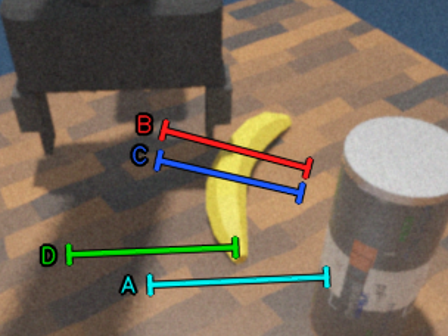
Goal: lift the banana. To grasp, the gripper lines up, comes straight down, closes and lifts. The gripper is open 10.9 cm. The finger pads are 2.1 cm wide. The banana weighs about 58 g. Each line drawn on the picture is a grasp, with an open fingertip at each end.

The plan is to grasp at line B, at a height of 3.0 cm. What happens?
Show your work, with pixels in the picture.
Open fingertips: (163, 130) and (307, 168)
Way in: clear.
Between the pads: nothing. They close 0.6 cm short of it.
Answer: The fingers miss it, and close on air.
